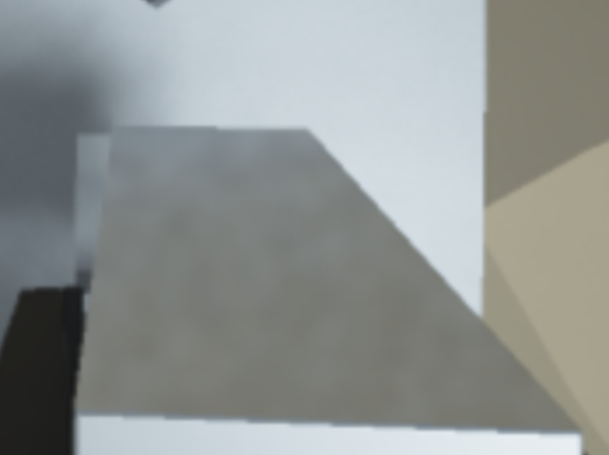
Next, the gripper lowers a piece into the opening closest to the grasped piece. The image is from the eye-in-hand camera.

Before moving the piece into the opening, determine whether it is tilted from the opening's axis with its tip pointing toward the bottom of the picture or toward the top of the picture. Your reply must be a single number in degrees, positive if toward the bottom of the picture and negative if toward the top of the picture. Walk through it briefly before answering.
Tip at (208, 221)
50 mm back along its center line: (253, 399)
If it were straight, that would be at (369, 354)
The difference has a component of 47.6 px toward the bottom of the picture
At about 17.3 px/mm, that's 47.6 / 17.3 = 2.8 mm
Its tail end leans asin(2.8 / 50) = 3° that way, so its tip points toward the top of the picture
Answer: -3

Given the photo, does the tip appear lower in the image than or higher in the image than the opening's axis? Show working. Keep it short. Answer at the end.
Tip at (208, 221), opening at (155, 213)
Gap along the axis ≈ 33.7 mm
Pushed straight in, it lands at (156, 178)
Its miss has a component of 35.2 px toward the top of the picture
Scale that way ≈ 8.38 px/mm
Offset = 35.2 / 8.38 = 4.2 mm
Answer: Higher

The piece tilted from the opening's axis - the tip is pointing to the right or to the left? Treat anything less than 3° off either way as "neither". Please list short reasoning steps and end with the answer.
Tip at (208, 221)
50 mm back along its center line: (253, 399)
If it were straight, that would be at (369, 354)
The difference has a component of 113.8 px to the left
At about 17.42 px/mm, that's 113.8 / 17.42 = 6.5 mm
Its tail end leans asin(6.5 / 50) = 7° that way, so its tip points to the right
Answer: Right

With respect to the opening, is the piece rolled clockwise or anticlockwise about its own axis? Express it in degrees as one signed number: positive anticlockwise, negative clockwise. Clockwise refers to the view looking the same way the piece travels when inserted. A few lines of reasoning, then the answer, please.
Across its tip, its midline runs from (112, 219) to (306, 223)
Matched to the opening, that would run from (112, 219) to (306, 223)
So it's rolled about 0°
Answer: 0

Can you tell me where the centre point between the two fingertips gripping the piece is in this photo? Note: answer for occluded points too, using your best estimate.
(225, 304)

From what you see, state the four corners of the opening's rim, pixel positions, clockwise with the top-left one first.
(76, 133), (236, 133), (235, 293), (75, 293)

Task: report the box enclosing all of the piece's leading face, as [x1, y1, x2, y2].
[111, 125, 308, 318]

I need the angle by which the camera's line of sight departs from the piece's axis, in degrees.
12

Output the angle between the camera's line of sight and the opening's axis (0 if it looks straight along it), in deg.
12
